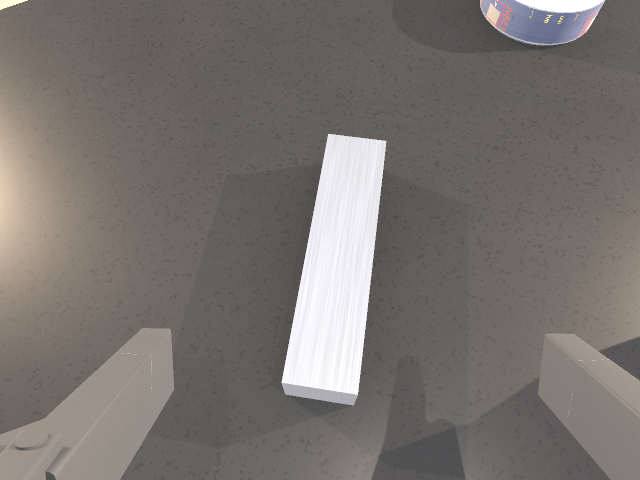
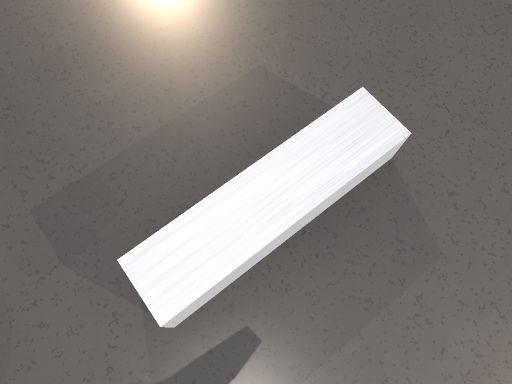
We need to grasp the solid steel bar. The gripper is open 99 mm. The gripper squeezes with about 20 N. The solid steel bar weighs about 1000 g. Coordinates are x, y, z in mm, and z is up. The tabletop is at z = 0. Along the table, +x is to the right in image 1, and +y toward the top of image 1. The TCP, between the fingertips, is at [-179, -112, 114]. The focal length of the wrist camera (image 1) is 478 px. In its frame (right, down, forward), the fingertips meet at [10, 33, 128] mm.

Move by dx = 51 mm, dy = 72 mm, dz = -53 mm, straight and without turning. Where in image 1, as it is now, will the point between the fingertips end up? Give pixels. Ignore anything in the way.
[458, 227]

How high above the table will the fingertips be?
61 mm

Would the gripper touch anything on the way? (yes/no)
no

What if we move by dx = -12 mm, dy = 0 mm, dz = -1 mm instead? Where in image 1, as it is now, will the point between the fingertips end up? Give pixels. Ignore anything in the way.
[311, 363]

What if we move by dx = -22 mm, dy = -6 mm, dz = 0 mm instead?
[275, 384]

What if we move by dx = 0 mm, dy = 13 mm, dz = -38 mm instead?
[347, 353]

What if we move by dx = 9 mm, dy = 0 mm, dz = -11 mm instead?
[386, 371]

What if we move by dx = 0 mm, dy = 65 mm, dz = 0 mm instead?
[349, 168]

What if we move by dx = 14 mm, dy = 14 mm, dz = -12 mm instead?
[397, 324]

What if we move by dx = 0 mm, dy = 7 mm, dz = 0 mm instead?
[355, 338]
